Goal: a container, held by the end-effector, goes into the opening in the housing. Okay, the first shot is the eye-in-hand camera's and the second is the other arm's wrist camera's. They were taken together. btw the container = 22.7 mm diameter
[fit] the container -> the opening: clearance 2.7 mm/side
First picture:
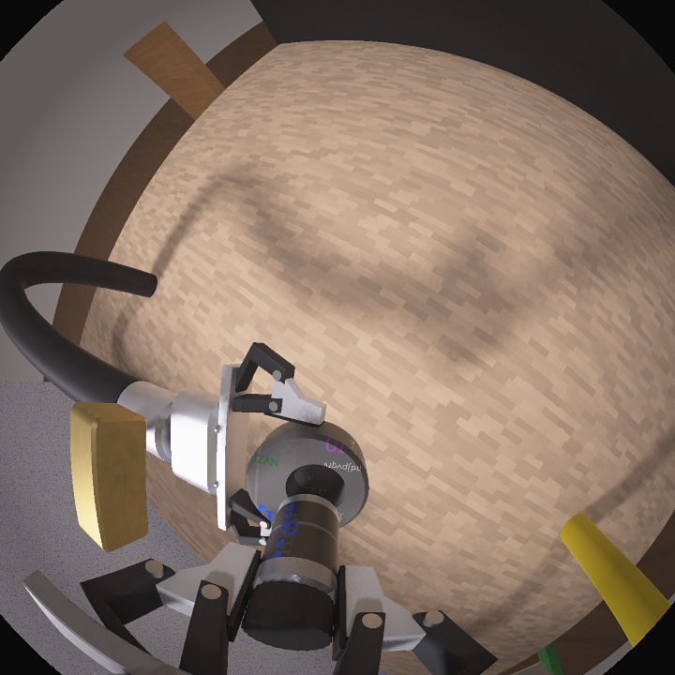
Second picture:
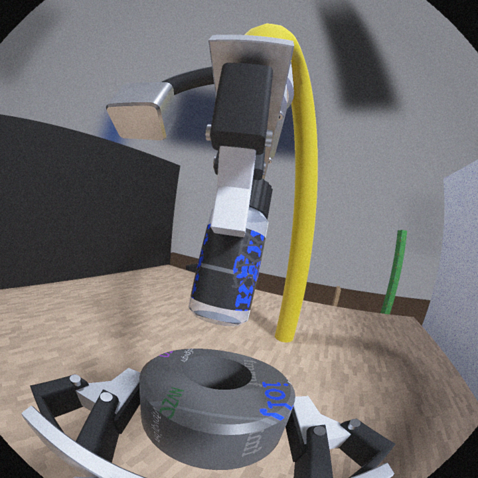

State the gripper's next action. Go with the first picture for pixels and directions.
Tilt the container's tail end 4° towards the camera, pivoting on its leading end. Move the container 3.1 mm away from the camera. Then slide it straight in.
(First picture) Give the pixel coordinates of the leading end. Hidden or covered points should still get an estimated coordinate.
[308, 513]
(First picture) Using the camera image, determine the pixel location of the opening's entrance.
[315, 490]
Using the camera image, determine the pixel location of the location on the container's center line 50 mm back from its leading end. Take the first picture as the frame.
[287, 627]
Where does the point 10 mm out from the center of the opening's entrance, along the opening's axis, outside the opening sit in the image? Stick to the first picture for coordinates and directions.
[313, 502]
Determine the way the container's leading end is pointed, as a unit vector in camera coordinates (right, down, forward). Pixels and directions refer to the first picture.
[0.04, -0.05, 1.00]
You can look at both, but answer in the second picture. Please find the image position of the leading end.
[217, 317]
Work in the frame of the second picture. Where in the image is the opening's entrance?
[217, 370]
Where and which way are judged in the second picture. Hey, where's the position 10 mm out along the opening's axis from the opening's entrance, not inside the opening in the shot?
[220, 349]
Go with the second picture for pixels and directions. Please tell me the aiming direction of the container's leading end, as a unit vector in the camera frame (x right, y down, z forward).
[-0.22, 0.96, -0.18]
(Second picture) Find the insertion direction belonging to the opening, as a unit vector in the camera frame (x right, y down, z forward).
[-0.15, 0.97, -0.18]
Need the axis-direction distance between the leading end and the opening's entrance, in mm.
23.1 mm
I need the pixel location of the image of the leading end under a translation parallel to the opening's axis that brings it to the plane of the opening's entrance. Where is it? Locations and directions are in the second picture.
[209, 370]
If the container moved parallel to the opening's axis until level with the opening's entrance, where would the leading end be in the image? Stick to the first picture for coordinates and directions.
[314, 484]
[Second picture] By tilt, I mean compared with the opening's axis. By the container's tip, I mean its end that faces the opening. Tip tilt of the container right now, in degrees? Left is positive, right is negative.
+4°
